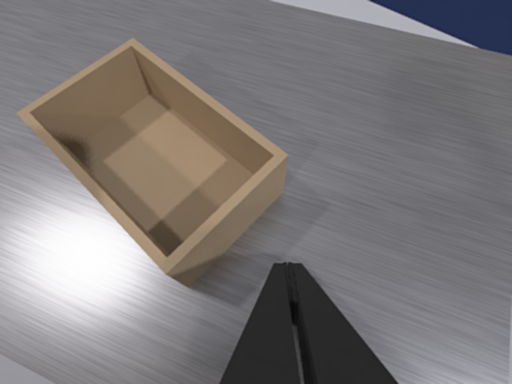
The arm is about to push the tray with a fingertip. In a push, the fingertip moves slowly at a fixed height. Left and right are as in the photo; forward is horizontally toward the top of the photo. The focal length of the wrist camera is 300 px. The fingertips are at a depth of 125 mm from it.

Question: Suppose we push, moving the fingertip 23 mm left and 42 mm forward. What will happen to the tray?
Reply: It slides, and turns counterclockwise by about 10° (seen from above).
